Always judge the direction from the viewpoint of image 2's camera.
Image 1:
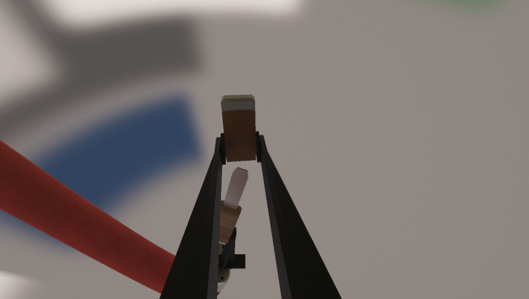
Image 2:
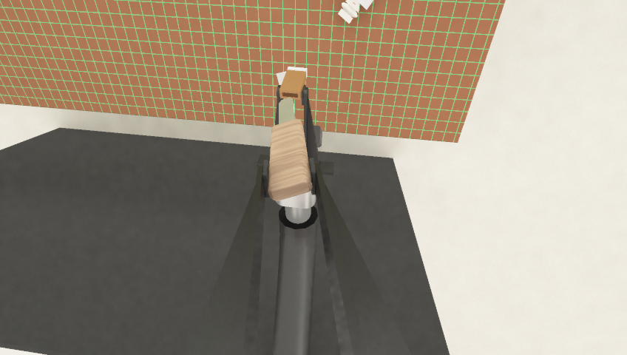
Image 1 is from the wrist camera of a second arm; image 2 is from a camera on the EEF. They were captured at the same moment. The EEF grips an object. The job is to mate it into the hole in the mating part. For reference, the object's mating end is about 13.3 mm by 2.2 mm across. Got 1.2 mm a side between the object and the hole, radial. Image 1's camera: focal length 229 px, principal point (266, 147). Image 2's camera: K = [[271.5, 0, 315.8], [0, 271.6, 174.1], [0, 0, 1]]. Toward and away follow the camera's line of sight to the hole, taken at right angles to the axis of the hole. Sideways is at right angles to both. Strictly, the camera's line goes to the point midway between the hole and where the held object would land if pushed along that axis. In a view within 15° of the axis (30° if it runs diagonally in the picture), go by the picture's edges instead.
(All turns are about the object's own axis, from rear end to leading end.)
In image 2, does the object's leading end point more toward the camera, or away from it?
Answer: away
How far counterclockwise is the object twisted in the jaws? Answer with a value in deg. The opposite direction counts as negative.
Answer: 17
